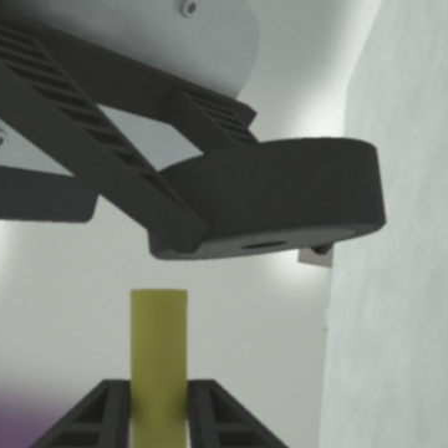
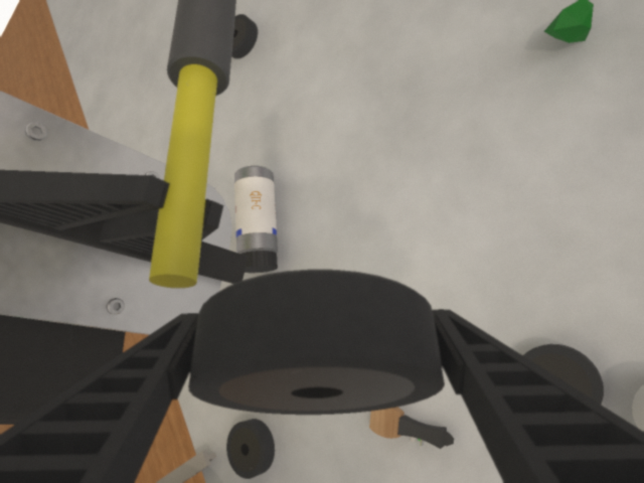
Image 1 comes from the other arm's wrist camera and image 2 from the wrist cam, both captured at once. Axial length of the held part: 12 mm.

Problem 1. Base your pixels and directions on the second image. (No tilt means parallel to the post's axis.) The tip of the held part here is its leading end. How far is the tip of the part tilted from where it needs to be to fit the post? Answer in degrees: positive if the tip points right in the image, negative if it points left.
+2°
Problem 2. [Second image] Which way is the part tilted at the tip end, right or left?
Right
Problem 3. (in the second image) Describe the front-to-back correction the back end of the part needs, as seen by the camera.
Leaning away from the camera
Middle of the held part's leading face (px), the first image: [263, 245]
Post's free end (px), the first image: [158, 290]
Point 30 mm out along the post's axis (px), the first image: [158, 76]
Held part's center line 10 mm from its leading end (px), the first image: [257, 189]
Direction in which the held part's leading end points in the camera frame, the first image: [0.11, 0.99, -0.04]
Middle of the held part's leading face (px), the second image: [316, 319]
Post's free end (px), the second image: [173, 281]
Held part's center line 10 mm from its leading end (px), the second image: [316, 377]
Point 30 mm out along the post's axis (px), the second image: [149, 473]
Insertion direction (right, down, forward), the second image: [-0.02, -0.91, 0.41]
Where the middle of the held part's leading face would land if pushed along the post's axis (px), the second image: [315, 282]
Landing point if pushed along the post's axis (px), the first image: [263, 284]
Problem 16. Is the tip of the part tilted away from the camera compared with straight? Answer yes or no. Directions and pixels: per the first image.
no
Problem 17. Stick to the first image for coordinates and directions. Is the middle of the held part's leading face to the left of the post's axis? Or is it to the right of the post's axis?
Right
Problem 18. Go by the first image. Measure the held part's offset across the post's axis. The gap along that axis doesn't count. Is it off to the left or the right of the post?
right
